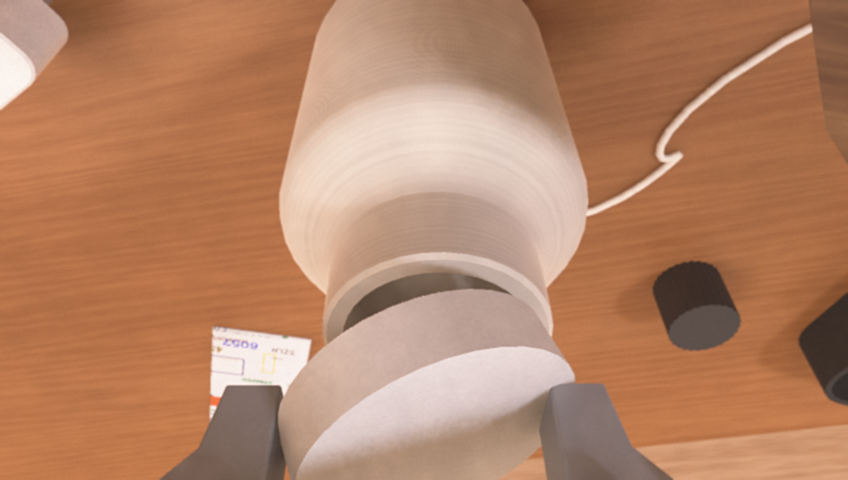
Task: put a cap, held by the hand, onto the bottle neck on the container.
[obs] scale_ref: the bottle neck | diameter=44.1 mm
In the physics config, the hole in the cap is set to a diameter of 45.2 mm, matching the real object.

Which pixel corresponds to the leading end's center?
(416,386)

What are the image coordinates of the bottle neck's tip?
(437,339)

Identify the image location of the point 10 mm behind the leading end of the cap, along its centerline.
(437,434)

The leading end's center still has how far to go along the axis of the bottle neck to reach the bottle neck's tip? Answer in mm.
11.4 mm

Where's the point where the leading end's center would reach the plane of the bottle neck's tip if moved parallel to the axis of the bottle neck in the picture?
(416,337)

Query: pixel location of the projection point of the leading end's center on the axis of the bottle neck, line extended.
(439,389)

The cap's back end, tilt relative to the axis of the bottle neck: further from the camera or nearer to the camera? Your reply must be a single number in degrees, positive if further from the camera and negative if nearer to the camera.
4

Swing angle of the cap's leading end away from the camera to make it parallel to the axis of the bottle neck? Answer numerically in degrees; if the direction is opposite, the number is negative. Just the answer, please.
4

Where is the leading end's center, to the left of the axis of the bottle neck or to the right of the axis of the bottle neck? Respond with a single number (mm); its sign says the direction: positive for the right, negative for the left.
-4.1

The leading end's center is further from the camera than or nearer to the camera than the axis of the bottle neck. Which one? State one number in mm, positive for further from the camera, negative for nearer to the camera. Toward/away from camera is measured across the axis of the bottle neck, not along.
-0.8

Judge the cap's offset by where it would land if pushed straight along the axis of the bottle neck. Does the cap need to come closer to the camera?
No.

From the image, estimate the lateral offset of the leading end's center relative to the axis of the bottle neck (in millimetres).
4.2 mm
